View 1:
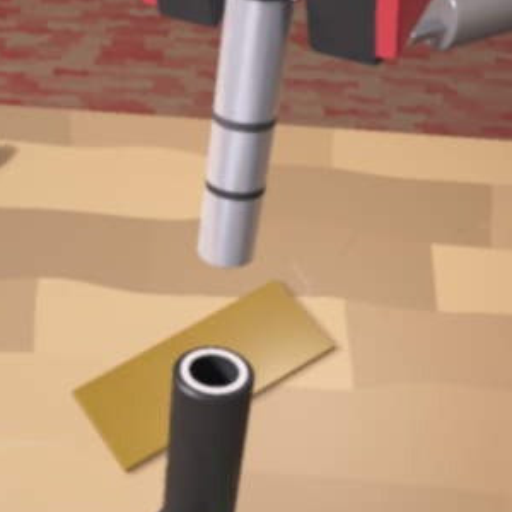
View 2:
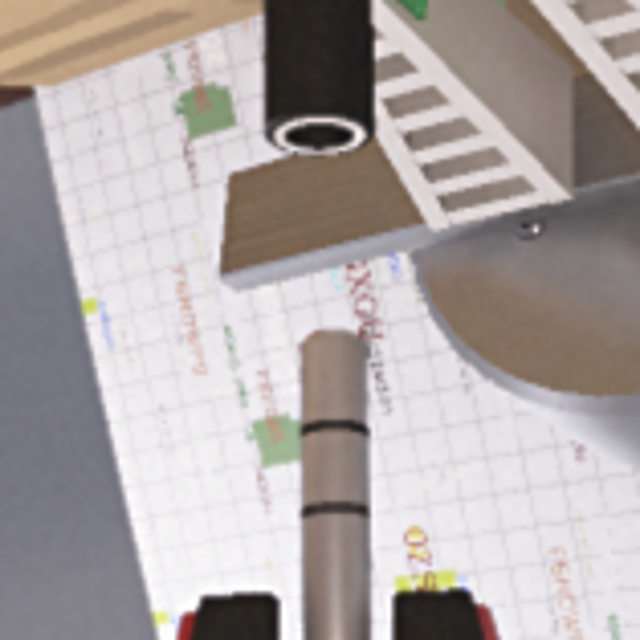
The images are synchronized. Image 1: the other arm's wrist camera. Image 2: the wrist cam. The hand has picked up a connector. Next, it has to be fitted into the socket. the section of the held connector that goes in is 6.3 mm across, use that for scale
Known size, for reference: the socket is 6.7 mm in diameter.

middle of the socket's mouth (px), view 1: [213, 370]
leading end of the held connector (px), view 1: [225, 259]
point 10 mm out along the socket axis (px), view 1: [220, 309]
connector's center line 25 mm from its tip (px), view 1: [255, 36]
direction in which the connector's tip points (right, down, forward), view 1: [-0.03, 0.82, 0.58]
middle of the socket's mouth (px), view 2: [319, 135]
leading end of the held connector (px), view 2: [333, 336]
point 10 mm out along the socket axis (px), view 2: [320, 235]
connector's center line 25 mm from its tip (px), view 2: [336, 604]
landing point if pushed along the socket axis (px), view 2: [330, 145]
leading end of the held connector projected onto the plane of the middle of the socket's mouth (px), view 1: [212, 384]
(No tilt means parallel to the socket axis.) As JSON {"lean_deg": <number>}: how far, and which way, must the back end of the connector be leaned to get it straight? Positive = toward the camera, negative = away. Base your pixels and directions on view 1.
{"lean_deg": 4}
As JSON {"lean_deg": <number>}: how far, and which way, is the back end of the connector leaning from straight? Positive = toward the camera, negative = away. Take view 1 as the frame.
{"lean_deg": -4}
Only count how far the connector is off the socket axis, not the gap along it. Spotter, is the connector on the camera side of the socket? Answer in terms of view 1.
Yes
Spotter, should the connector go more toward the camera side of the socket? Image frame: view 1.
No
